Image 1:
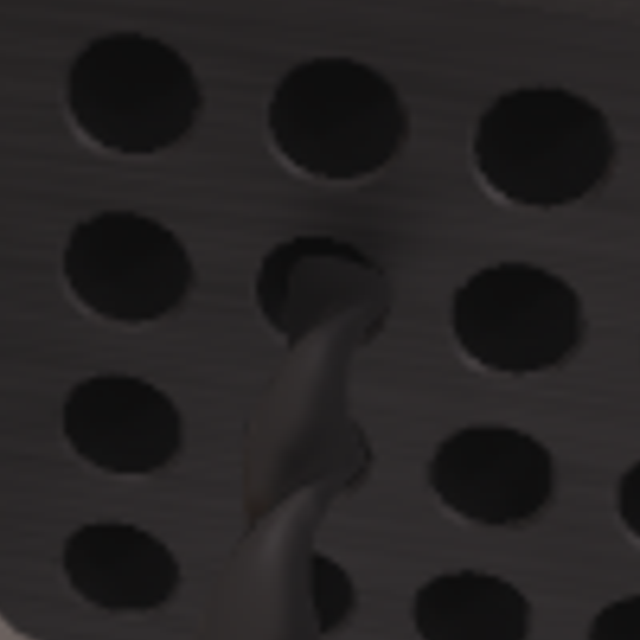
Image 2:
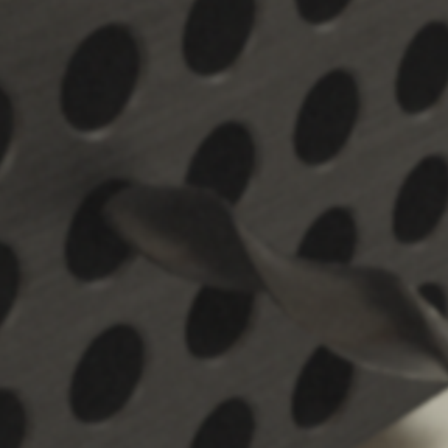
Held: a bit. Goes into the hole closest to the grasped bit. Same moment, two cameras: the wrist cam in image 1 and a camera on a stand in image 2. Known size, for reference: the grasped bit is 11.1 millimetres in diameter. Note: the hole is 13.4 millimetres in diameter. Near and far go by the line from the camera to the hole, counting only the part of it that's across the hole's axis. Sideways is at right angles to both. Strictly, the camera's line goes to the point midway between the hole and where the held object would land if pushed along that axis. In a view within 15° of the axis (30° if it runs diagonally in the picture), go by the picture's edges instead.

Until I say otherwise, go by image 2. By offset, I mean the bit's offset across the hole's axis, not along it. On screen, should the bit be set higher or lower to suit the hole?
lower
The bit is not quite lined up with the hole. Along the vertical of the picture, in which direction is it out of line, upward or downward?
Upward
